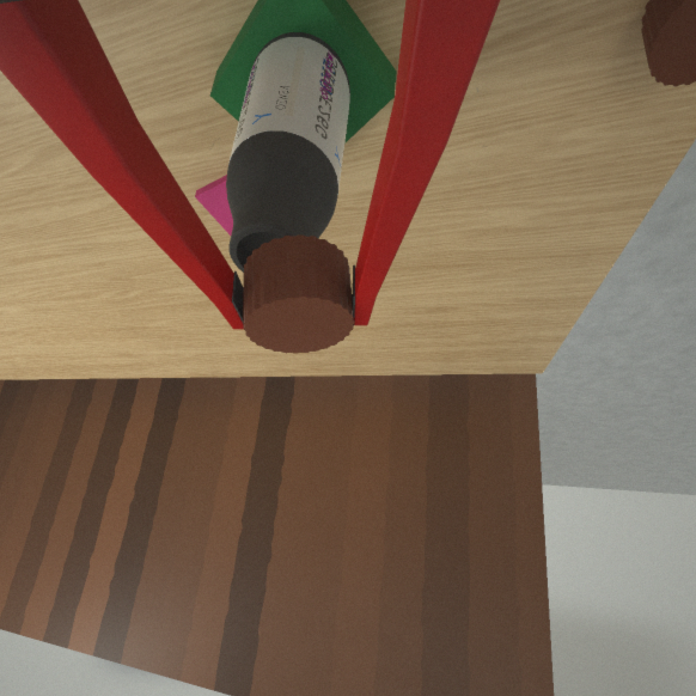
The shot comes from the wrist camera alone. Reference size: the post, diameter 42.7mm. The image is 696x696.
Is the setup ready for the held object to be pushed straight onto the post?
No. Tilt the held object's tail end 10° left, pivoting on its leading end. Move the held object 13.6 mm left and 17.2 mm away from the camera. Then guide it straight on.
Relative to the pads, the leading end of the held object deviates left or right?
left
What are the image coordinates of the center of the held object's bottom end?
x=296, y=273
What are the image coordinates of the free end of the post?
x=270, y=258
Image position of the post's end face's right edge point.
x=309, y=267
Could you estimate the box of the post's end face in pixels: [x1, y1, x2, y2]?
[230, 227, 309, 285]
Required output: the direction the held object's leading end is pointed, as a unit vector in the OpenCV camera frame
[-0.04, -0.97, 0.26]
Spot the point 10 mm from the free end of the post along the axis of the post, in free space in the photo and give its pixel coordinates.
x=267, y=275
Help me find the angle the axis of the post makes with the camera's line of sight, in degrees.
51
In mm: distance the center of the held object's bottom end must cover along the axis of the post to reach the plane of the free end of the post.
19.2 mm
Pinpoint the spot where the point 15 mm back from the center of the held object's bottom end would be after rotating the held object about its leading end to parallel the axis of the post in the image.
x=292, y=302
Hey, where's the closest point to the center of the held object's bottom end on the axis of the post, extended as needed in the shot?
x=264, y=290
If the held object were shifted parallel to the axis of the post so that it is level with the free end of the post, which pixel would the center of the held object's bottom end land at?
x=301, y=240
